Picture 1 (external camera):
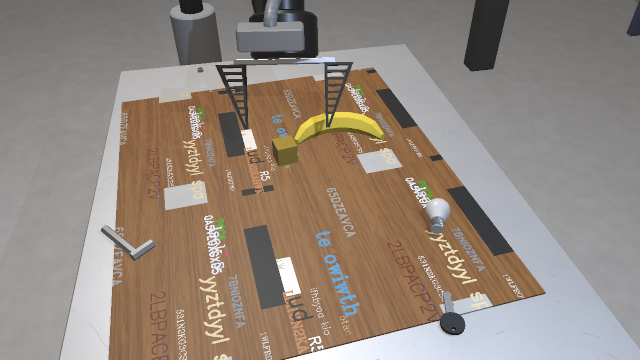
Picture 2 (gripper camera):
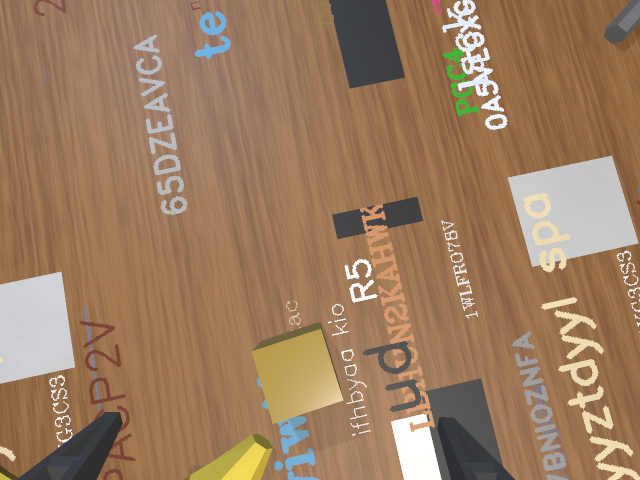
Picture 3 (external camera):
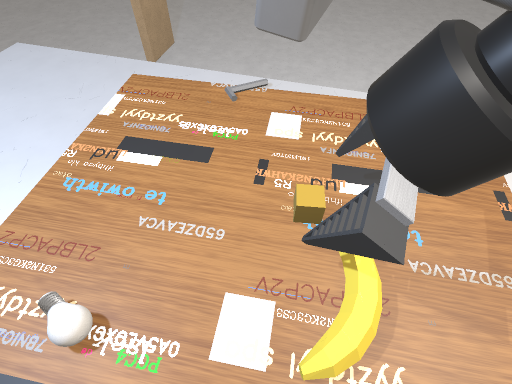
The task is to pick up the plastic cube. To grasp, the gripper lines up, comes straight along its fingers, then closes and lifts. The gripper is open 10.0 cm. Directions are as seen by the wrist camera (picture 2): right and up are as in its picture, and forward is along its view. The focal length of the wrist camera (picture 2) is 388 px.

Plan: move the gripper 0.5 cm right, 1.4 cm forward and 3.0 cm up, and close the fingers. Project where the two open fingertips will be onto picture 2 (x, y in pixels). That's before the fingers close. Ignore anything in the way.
(154, 315) and (439, 320)

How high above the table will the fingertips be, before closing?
3.0 cm

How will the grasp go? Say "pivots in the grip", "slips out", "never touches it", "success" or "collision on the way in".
never touches it

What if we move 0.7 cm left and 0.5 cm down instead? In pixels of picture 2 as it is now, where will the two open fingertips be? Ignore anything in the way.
(100, 432) and (417, 437)

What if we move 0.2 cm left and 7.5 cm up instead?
(114, 179) and (431, 186)

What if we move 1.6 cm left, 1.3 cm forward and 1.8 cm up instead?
(93, 348) and (380, 353)

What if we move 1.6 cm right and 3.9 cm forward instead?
(208, 375) and (448, 379)
